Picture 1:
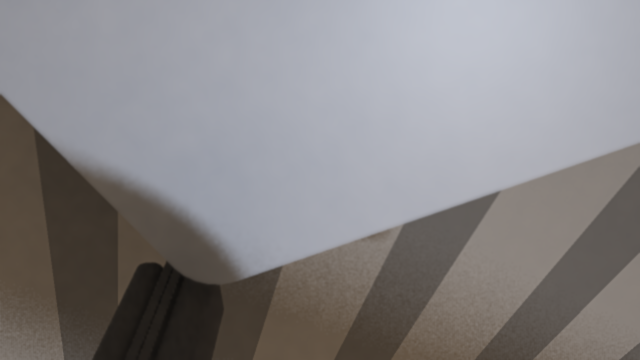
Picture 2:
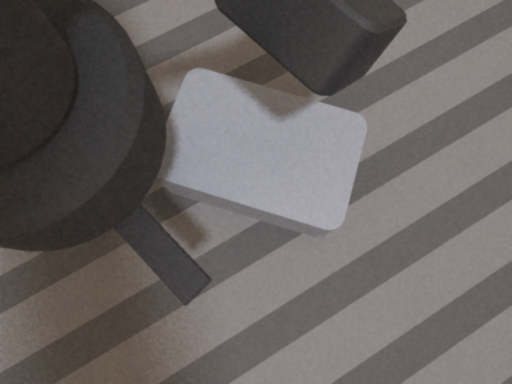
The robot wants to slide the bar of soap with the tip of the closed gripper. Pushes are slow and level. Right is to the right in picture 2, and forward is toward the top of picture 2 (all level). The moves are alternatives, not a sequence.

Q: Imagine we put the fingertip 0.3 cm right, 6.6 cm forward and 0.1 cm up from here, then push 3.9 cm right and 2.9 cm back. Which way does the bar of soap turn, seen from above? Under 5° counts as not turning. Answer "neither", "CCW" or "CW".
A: neither

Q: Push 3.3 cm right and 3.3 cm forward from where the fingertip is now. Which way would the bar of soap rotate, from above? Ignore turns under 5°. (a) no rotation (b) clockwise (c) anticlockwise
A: b

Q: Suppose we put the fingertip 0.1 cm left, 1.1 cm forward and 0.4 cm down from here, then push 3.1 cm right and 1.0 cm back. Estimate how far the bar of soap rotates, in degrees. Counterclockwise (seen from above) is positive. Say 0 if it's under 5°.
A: 13

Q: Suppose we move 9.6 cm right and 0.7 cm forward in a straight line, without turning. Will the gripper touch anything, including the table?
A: Yes.

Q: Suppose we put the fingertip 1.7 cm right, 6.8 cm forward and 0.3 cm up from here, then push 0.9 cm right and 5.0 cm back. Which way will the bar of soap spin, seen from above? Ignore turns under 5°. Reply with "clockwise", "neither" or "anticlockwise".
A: anticlockwise

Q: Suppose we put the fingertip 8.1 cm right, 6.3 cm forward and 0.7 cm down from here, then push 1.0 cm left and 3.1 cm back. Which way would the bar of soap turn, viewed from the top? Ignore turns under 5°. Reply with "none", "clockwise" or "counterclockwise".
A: none
